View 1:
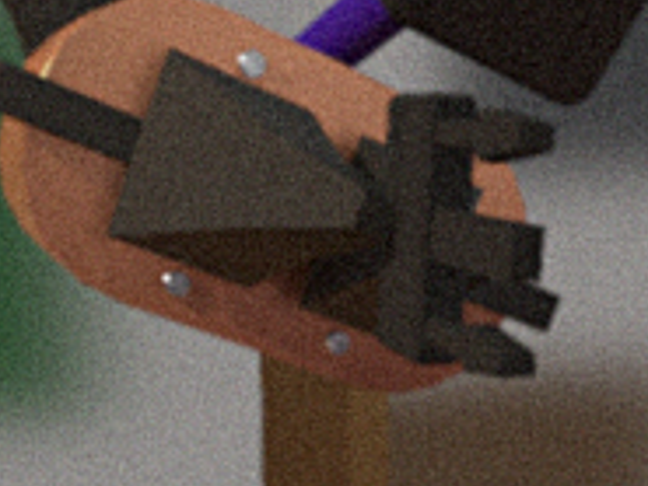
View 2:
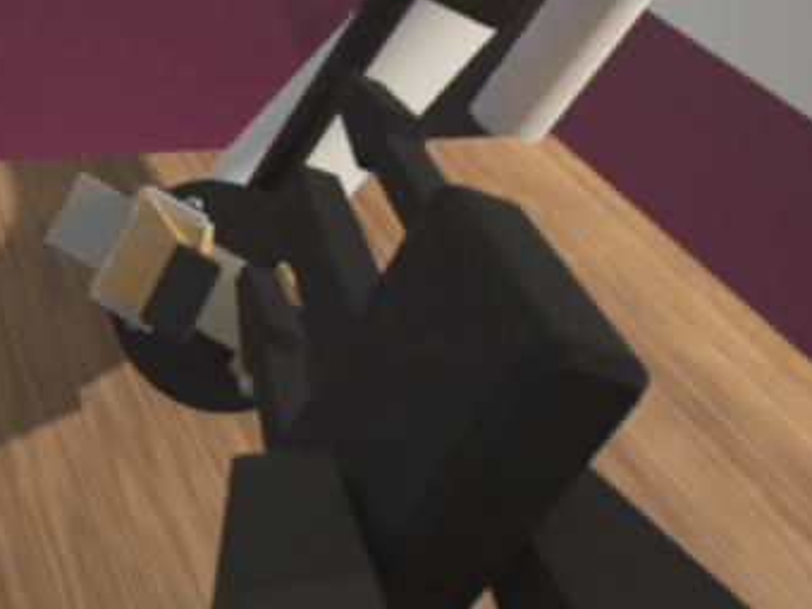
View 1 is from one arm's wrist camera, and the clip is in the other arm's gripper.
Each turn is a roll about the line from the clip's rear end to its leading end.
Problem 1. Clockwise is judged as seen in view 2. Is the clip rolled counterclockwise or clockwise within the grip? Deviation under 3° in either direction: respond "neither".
clockwise
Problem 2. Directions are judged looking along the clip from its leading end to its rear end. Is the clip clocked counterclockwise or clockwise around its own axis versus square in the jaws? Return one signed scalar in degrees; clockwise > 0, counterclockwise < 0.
-20
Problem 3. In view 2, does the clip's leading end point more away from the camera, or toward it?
away
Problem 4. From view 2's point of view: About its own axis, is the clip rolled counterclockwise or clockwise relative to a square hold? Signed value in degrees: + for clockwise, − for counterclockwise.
20
